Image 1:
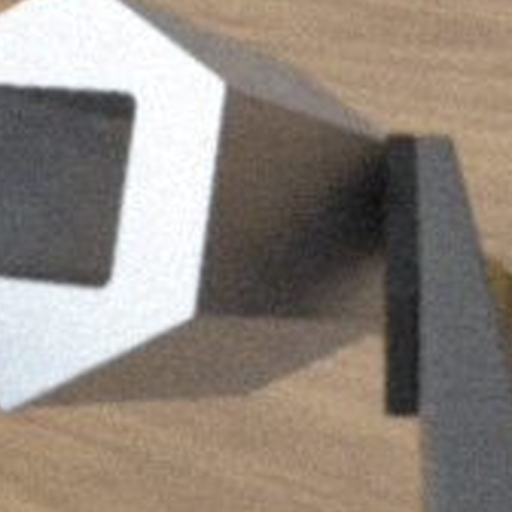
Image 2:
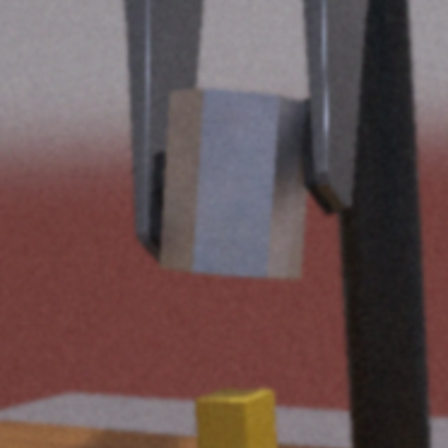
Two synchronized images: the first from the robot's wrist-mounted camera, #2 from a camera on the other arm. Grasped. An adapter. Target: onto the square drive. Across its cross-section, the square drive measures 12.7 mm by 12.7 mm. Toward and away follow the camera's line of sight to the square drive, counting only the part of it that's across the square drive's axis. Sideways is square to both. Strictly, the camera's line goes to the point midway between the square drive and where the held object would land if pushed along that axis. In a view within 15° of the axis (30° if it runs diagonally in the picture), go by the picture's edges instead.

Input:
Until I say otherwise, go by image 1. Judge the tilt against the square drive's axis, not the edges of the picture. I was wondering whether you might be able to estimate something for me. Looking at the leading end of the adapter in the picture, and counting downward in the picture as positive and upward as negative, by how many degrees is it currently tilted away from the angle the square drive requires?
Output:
-7°
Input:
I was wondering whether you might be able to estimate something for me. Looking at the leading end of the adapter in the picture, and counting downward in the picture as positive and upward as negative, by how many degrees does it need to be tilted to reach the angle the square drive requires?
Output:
+7°
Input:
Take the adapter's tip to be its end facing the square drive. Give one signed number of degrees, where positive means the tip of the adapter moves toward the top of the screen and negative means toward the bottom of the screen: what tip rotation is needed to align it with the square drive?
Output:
-7
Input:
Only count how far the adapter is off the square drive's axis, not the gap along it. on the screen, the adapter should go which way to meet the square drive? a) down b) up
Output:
b
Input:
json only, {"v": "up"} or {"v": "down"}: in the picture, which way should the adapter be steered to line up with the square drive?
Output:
{"v": "up"}
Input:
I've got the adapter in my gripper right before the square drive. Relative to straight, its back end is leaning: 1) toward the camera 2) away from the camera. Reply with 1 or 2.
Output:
2
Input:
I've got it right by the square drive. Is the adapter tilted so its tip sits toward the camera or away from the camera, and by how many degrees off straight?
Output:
Tip toward the camera, 3°
